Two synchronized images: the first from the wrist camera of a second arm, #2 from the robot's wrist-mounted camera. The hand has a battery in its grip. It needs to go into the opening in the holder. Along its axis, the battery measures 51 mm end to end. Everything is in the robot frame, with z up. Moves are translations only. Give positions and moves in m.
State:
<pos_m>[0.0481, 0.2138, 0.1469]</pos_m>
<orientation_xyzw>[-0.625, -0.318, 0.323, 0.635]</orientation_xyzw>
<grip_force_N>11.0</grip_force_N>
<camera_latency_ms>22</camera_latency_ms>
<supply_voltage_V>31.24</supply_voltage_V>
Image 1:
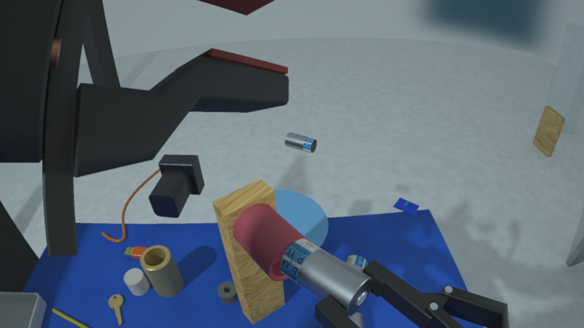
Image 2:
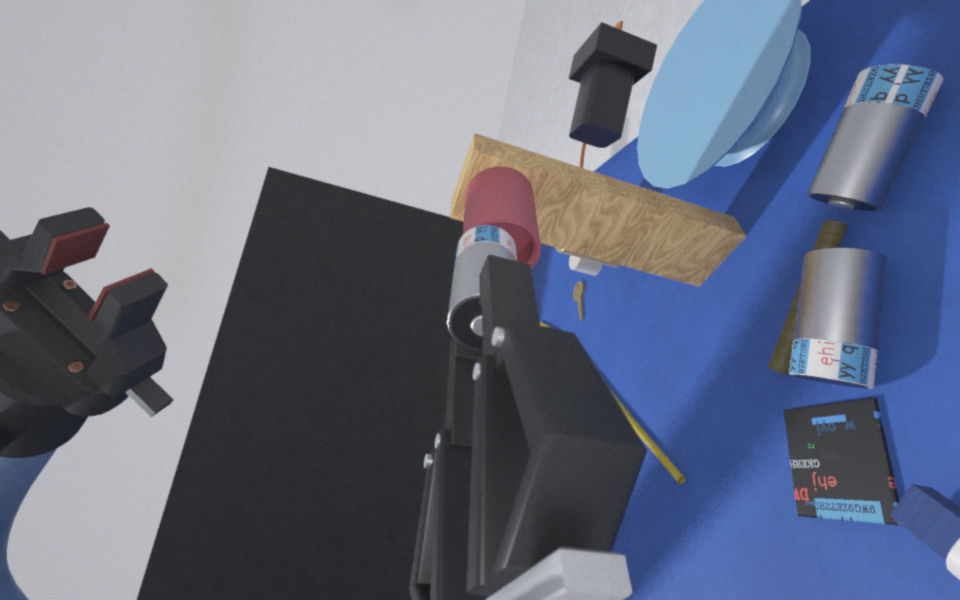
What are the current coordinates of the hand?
[0.0481, 0.2138, 0.1469]
